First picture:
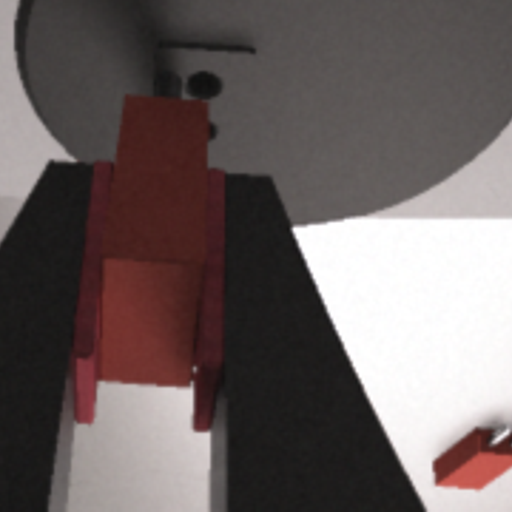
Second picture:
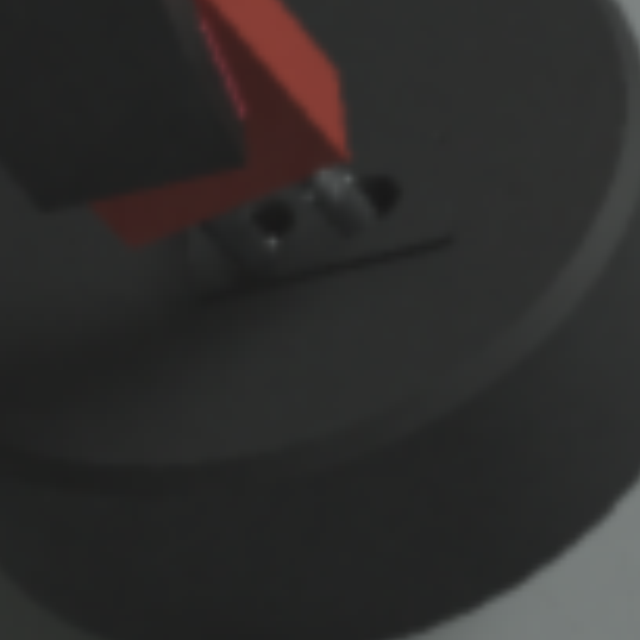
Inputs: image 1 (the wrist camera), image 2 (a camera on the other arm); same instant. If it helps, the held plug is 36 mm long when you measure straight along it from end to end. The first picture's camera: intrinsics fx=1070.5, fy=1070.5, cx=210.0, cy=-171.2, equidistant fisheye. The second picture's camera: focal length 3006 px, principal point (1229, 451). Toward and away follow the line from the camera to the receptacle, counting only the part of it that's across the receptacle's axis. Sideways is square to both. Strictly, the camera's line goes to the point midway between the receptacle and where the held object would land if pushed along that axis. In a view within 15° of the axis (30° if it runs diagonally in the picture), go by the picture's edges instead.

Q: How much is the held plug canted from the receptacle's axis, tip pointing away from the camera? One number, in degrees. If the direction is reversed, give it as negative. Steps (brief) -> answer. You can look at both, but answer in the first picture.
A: Tip at (166, 110)
30 mm back along its center line: (152, 282)
If it were straight, that would be at (152, 325)
The difference has a component of 36.2 px nearer to the camera
At about 5.41 px/mm, that's 36.2 / 5.41 = 6.7 mm
Its tail end leans asin(6.7 / 30) = 13° that way, so its tip points further from the camera
Answer: 13
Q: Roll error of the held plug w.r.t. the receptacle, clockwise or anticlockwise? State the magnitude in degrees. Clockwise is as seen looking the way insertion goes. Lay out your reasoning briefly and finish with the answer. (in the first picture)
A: Across its tip, its midline runs from (154, 109) to (179, 111)
Matched to the receptacle, that would run from (154, 109) to (179, 111)
So it's rolled about 0°
Answer: 0°
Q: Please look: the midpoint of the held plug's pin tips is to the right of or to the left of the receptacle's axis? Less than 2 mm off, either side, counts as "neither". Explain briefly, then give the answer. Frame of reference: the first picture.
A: Tip at (166, 110), receptacle at (200, 108)
Gap along the axis ≈ 1.4 mm
Pushed straight in, it lands at (167, 102)
Its miss has a component of 33.9 px to the left
Scale that way ≈ 8.37 px/mm
Offset = 33.9 / 8.37 = 4.1 mm
Answer: Left
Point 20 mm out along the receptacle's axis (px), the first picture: (196, 242)
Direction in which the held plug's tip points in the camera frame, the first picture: [0.01, -0.32, 0.95]
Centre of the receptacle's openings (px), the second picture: (316, 210)
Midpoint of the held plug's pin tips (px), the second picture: (306, 239)
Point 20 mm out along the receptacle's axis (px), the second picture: (233, 25)
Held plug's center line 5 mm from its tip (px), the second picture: (271, 201)
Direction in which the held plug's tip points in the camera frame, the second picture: [0.26, 0.51, 0.82]
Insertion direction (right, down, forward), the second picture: [0.05, 0.59, 0.81]
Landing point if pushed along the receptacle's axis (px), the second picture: (311, 251)
